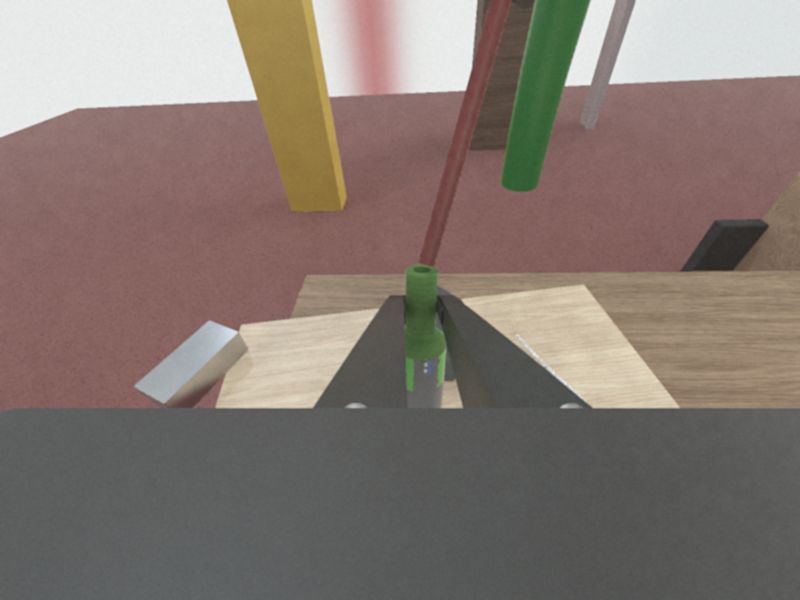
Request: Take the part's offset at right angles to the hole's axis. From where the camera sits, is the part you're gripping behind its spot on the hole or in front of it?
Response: In front

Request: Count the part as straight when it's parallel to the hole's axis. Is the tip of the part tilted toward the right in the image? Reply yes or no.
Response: no

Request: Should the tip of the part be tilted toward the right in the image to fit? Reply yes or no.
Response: yes

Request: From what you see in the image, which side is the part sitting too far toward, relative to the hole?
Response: The right

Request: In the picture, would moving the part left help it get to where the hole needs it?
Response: Yes

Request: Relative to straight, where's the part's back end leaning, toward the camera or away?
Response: It's leaning away from the camera.
